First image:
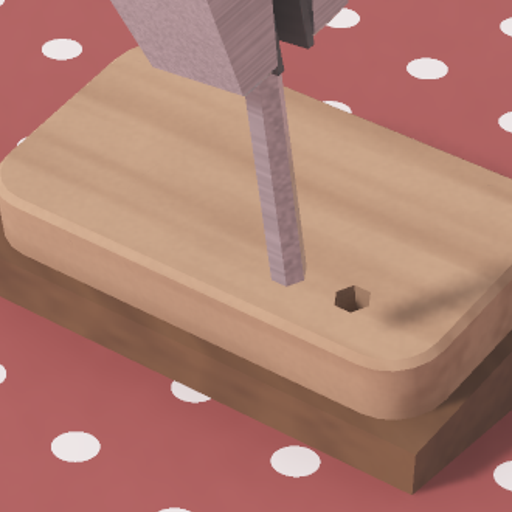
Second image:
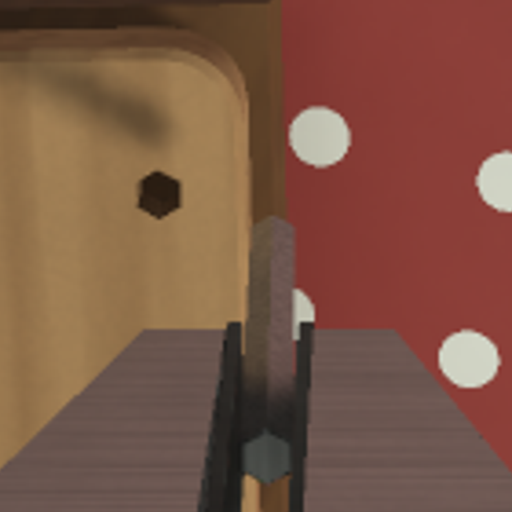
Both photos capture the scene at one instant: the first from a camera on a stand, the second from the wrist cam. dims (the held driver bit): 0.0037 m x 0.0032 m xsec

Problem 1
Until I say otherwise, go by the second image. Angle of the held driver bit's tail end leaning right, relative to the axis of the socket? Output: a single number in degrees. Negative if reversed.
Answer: 1
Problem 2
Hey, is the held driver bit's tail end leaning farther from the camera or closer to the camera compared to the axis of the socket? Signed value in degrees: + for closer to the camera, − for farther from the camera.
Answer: -1
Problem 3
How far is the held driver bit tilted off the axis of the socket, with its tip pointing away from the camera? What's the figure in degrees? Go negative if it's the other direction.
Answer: -1
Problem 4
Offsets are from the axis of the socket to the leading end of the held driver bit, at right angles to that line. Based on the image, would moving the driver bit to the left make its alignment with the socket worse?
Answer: No
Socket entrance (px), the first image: [352, 298]
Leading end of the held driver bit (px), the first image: [289, 275]
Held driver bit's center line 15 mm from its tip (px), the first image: [273, 158]
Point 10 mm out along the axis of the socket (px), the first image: [347, 225]
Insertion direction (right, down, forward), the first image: [0.12, 0.65, 0.75]
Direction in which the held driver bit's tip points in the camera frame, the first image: [0.15, 0.65, 0.75]
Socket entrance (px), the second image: [158, 194]
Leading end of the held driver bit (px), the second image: [272, 237]
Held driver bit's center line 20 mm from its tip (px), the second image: [270, 338]
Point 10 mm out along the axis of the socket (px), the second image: [148, 234]
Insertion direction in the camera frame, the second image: [-0.01, -0.26, 0.97]
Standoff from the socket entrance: 10.6 mm
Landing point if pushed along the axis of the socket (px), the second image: [276, 195]
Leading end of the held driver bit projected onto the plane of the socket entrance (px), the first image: [296, 352]
